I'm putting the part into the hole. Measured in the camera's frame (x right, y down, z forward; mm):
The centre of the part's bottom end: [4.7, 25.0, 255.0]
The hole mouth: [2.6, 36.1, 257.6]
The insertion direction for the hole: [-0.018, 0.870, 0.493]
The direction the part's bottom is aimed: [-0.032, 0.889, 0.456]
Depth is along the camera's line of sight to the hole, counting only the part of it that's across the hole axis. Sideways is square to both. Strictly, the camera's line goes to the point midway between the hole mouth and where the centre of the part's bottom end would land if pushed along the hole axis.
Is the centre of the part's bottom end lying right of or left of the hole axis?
right
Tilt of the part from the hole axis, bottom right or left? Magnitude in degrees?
left, 0.7°
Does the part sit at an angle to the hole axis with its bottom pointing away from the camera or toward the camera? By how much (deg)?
toward, 2.4°
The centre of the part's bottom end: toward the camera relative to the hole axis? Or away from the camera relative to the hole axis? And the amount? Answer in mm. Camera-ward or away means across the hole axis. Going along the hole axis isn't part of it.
away, 3 mm
